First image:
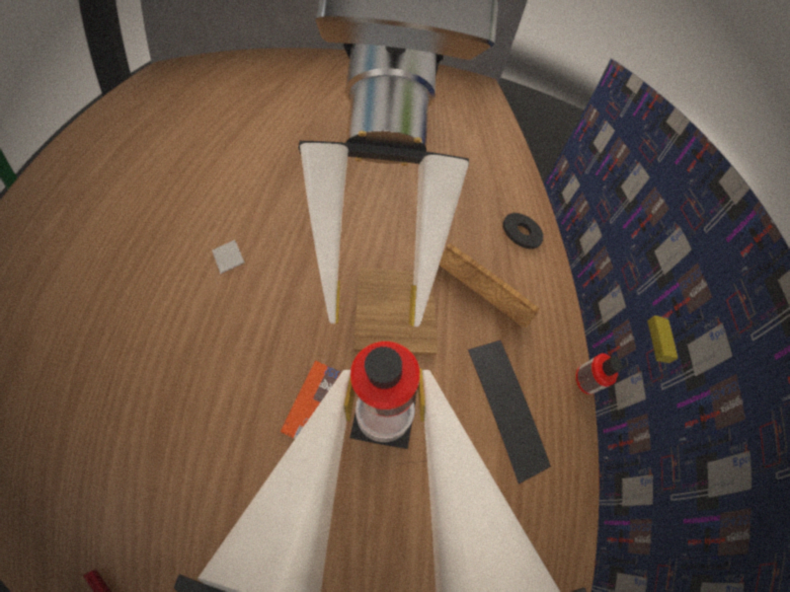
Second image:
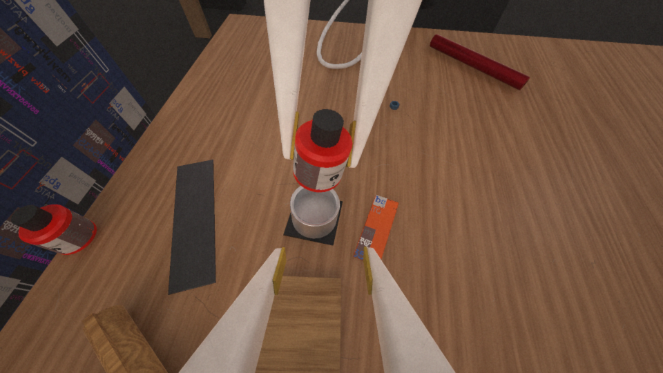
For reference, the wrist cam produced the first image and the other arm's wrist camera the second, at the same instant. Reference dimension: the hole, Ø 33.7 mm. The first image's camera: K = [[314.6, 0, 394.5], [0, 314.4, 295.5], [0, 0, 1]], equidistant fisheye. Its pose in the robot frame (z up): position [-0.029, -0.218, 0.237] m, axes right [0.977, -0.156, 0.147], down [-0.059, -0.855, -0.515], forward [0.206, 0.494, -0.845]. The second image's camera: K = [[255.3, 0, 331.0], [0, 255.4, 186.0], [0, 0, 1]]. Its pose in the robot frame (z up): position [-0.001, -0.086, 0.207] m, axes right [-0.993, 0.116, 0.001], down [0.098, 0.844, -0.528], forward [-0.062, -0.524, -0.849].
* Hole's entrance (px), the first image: [385, 409]
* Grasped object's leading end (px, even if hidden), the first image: [387, 389]
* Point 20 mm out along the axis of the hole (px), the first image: [386, 402]
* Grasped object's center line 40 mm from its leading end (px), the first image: [383, 367]
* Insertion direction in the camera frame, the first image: [-0.07, 0.53, 0.85]
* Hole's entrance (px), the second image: [315, 202]
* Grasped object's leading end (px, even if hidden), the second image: [317, 173]
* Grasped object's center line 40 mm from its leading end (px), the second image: [326, 127]
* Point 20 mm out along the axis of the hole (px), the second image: [315, 190]
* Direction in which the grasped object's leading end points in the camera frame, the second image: [-0.17, 0.54, 0.83]
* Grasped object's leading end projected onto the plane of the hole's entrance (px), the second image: [315, 205]
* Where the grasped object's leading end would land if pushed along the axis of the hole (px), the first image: [384, 406]
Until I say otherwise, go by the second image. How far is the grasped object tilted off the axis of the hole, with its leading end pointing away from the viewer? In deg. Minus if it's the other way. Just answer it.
-2
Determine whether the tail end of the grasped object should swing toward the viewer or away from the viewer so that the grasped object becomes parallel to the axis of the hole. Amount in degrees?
Toward, 2°
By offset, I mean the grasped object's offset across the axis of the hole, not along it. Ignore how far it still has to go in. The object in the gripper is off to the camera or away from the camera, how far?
To the camera, 2.1 mm.
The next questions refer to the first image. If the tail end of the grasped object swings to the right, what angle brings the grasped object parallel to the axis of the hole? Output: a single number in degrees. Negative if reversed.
5
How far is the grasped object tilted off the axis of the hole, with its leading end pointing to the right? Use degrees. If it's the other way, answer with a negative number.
5
